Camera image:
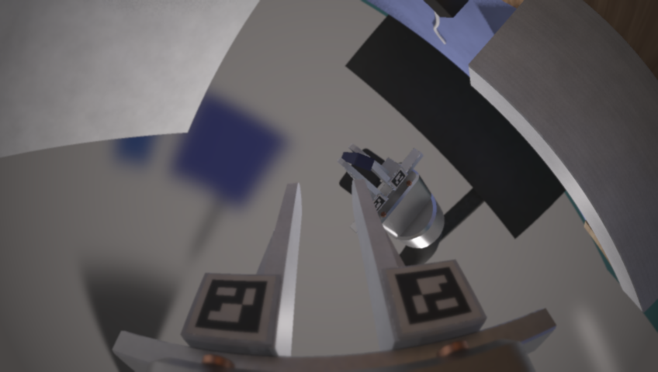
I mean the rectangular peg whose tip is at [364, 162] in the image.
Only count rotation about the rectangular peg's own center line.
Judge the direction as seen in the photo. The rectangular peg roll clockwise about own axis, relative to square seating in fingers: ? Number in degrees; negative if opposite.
-19
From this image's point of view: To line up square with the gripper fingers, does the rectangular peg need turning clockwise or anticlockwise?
clockwise
